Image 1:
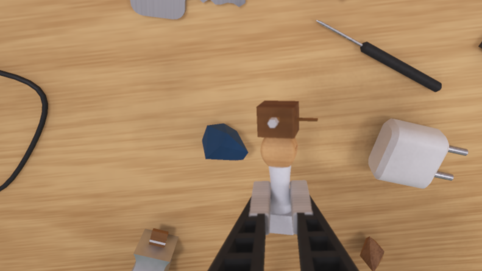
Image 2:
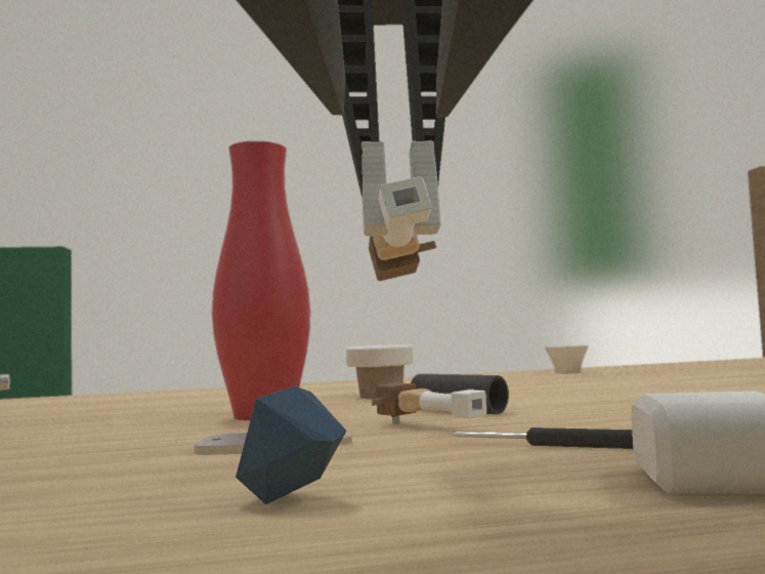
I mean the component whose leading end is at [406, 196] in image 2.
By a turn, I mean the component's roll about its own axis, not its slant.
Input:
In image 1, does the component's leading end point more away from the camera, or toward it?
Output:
away
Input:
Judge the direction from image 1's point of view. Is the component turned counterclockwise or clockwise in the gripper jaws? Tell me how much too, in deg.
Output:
clockwise, 12°
